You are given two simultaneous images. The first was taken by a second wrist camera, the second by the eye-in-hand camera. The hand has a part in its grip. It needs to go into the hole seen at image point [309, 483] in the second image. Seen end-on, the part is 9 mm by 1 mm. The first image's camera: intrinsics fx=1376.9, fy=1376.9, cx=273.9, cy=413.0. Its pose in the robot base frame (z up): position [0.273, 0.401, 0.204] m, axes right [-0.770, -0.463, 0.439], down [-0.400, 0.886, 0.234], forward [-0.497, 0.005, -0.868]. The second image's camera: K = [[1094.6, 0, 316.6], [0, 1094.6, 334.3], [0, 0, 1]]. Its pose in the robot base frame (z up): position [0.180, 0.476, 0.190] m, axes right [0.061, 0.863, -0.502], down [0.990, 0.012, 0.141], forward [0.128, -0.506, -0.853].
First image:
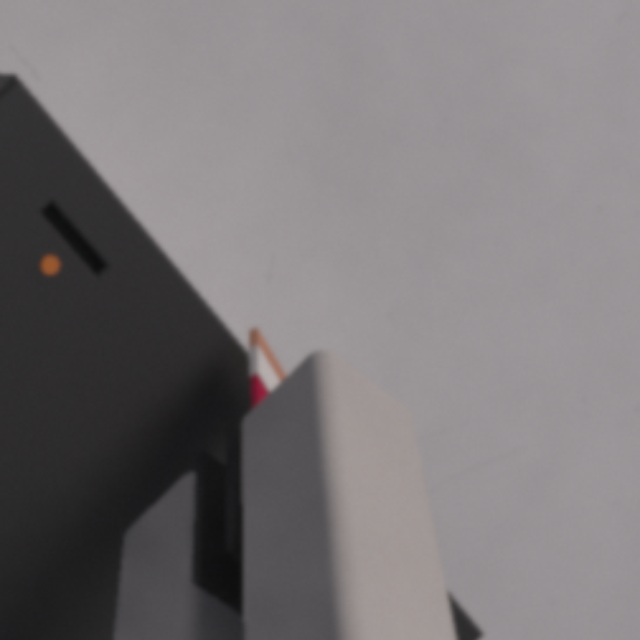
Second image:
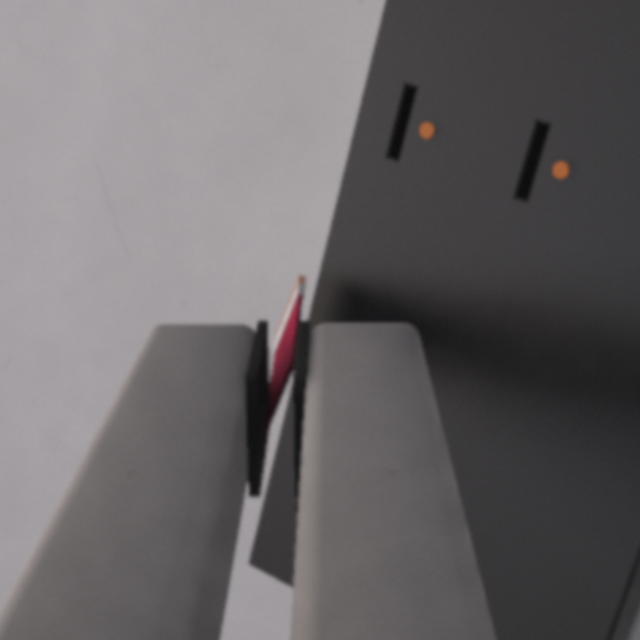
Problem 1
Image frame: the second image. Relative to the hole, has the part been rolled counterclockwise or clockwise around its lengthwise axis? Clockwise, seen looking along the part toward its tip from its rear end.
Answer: Clockwise
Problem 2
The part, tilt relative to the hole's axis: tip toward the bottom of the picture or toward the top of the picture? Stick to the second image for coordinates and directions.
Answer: Up
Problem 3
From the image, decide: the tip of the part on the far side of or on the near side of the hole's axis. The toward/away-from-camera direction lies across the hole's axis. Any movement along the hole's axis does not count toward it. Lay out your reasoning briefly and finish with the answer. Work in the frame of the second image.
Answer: The second image: tip at [291, 305], hole at [309, 483]
The first image: tip at [270, 357], hole at [74, 240]
Let g be the gap along the axis, d the offset away from the second image's camera, and s the offset downward in the second image
s ≈ -24.7 mm
In the second image it looks -8.8 mm out along the axis: 0.57 g + 0.82 d + 0.11 s = -8.8
In the first image it looks 4.3 mm across the axis (down is positive): -0.98 d + 0.22 s = 4.3
Solving: g = 3.6 mm, d = -9.9 mm
=> Near side
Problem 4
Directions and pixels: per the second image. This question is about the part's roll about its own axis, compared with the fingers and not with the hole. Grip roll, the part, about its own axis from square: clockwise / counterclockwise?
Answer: Clockwise
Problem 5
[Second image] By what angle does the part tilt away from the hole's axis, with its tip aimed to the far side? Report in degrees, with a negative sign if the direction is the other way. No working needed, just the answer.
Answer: +24
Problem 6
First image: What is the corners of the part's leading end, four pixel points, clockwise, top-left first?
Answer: [248, 330], [257, 326], [291, 385], [284, 388]
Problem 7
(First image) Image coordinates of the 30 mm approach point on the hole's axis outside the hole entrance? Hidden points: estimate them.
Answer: [177, 281]
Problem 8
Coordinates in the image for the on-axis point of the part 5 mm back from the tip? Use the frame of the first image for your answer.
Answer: [271, 380]
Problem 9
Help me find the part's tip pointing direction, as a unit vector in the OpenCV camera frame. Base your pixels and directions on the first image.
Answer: [-0.03, -0.55, 0.83]
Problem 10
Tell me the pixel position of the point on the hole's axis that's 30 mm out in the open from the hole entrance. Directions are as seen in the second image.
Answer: [184, 546]
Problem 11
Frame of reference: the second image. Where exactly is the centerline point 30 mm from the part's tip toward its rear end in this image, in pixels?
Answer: [281, 377]
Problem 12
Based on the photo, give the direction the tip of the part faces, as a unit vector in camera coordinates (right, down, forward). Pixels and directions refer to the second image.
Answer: [0.01, -0.30, 0.95]
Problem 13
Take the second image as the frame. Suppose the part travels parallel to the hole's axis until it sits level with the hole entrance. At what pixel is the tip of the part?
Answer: [304, 302]
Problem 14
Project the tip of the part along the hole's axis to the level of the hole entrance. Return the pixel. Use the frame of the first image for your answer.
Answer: [257, 351]
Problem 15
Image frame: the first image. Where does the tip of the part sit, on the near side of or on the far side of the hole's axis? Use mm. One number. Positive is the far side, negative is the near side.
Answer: +26.4
